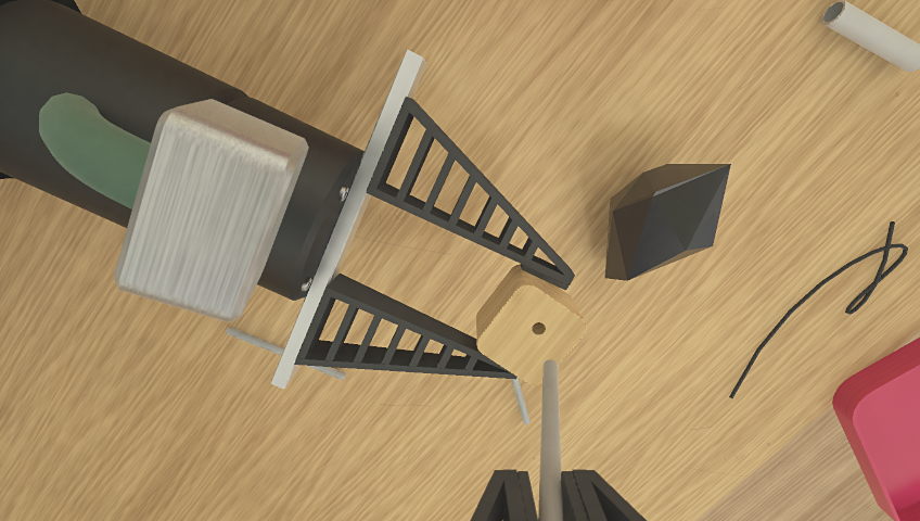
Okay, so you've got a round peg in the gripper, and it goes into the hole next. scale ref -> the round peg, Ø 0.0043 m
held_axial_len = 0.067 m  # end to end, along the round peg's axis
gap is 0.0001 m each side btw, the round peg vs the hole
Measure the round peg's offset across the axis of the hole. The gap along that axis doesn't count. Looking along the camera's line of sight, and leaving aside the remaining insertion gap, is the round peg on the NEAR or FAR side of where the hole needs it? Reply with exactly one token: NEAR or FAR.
FAR
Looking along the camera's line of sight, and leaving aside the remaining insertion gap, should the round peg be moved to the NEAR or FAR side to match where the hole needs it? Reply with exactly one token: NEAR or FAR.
NEAR
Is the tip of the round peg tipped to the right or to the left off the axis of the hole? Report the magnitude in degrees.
Right, 8°
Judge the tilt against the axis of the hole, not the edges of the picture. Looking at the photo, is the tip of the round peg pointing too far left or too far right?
It's pointing too far right.
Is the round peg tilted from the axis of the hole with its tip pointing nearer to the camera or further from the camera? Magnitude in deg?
Further, 4°
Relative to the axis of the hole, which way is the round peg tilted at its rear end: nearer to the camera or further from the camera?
Nearer
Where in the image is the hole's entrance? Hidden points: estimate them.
[538, 328]
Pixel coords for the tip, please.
[550, 366]
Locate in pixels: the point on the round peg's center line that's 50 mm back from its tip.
[550, 483]
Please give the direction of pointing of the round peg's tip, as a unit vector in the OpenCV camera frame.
[0.17, -0.25, 0.95]
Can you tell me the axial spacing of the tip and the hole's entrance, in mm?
23.8 mm
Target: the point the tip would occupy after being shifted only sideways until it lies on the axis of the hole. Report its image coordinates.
[549, 363]
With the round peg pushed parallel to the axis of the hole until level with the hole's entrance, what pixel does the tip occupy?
[539, 331]
